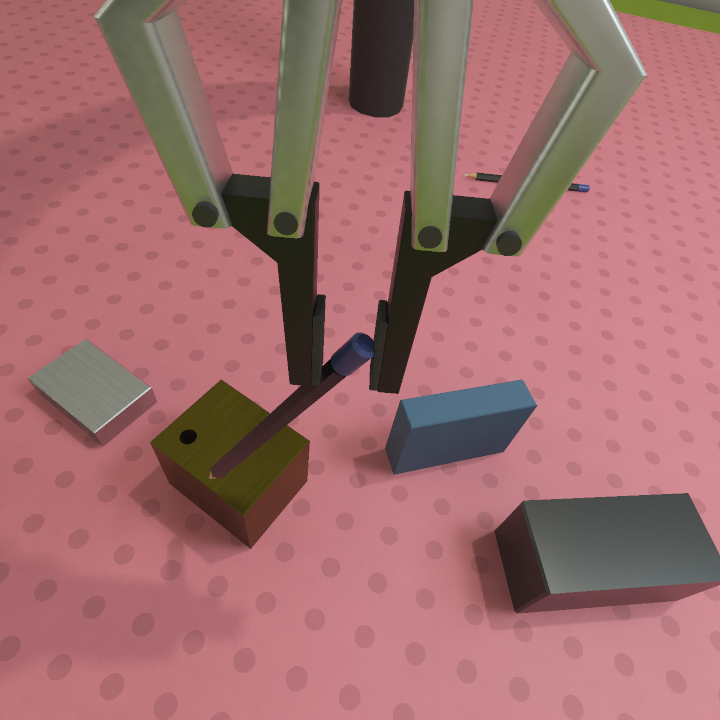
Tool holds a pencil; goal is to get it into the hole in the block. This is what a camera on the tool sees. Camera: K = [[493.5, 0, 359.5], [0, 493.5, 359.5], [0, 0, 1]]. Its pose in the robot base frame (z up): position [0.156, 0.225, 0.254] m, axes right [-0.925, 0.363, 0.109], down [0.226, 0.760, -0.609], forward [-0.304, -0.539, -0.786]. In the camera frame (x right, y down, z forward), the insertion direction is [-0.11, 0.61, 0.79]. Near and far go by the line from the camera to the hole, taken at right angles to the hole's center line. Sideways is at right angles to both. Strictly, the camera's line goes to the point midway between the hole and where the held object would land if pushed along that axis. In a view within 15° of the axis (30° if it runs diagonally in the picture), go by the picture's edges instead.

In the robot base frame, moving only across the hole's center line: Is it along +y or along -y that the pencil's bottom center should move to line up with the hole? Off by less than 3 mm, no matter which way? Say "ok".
-y
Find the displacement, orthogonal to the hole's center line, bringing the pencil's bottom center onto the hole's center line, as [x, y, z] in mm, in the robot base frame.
[5.7, -26.8, 0.0]
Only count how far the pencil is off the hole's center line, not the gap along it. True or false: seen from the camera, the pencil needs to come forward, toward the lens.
False
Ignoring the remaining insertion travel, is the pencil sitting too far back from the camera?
No.
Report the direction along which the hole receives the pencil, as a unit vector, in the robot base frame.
[0.00, 0.00, -1.00]
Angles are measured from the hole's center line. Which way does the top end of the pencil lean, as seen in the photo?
Right
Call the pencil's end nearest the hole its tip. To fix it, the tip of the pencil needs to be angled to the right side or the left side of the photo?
It needs to be angled to the right side.
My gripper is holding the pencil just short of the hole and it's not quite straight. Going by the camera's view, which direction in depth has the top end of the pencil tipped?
Toward the camera
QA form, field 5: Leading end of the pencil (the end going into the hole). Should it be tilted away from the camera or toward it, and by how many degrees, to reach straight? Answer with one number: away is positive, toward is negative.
-17°
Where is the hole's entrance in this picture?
(188, 436)
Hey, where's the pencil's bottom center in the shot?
(210, 477)
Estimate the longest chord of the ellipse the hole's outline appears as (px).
18 px
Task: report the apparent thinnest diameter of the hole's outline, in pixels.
14 px
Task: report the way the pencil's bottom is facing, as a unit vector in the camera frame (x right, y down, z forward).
[-0.53, 0.44, 0.73]
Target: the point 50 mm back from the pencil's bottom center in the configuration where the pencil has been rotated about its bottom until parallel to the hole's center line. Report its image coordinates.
(191, 415)
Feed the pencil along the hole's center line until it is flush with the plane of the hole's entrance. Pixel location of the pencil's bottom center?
(212, 485)
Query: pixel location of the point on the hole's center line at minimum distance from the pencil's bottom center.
(185, 428)
